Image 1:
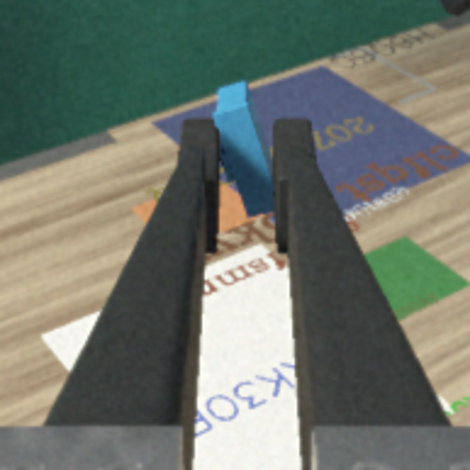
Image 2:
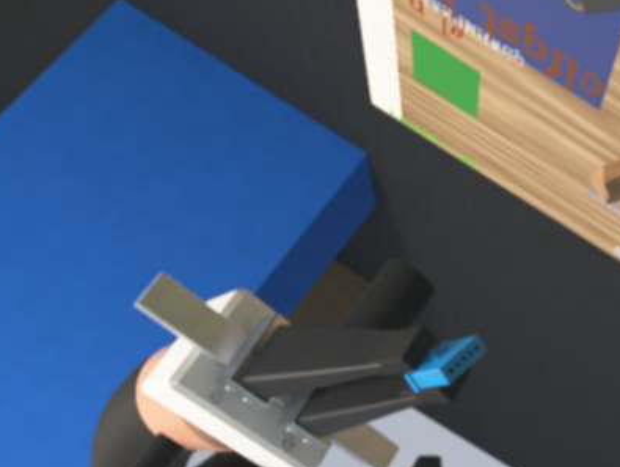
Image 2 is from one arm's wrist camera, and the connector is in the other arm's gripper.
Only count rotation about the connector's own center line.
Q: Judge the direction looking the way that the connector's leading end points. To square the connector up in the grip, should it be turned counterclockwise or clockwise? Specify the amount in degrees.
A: 18° clockwise
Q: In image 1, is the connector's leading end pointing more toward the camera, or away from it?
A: Away
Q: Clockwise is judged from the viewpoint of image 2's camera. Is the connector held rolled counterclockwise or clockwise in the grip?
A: Clockwise
